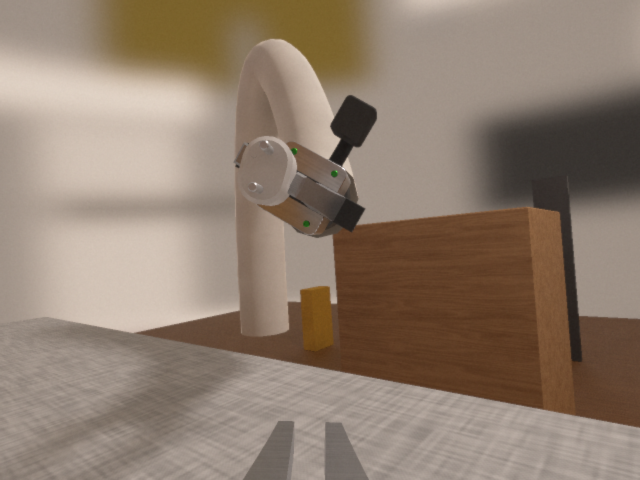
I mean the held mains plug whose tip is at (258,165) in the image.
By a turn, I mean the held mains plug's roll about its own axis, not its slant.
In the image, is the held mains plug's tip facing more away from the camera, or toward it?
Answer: toward
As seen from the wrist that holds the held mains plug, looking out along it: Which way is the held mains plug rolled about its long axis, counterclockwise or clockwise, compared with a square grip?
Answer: clockwise
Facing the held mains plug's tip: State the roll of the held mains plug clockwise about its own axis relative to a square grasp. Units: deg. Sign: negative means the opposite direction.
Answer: -14
